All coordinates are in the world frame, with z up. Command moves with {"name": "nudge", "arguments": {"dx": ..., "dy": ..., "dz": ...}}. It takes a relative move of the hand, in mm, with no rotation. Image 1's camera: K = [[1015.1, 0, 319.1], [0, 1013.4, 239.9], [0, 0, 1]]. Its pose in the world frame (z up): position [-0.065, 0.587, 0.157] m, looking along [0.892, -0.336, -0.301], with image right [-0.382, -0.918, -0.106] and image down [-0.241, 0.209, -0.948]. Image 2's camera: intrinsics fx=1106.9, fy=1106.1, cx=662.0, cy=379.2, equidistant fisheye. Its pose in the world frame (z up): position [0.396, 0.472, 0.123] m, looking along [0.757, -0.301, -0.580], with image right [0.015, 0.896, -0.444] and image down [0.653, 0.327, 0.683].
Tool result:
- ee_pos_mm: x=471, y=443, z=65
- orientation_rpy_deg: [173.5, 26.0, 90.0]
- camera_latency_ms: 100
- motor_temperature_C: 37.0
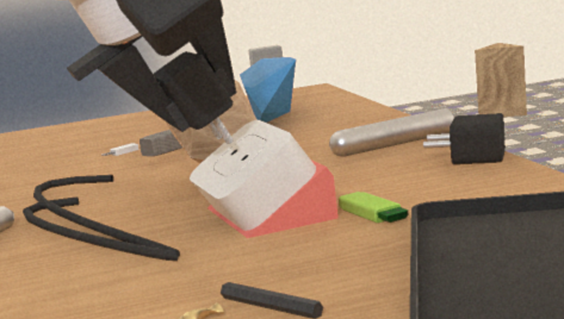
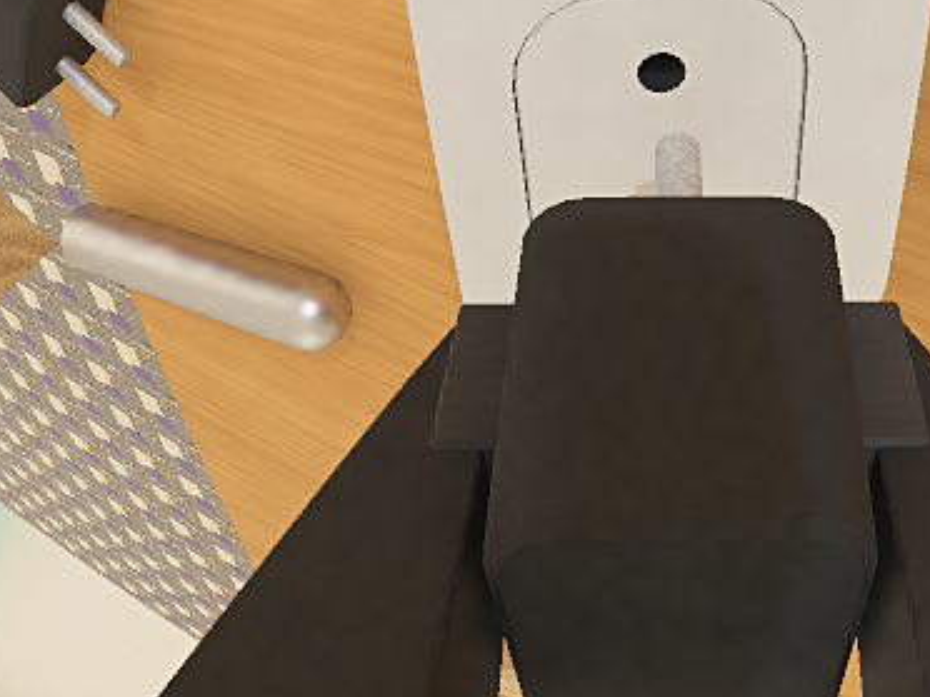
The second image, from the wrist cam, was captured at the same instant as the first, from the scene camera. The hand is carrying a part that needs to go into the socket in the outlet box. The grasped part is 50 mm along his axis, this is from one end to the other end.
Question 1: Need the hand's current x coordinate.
471

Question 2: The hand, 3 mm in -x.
{"name": "nudge", "arguments": {"dx": -3, "dy": 0, "dz": 0}}
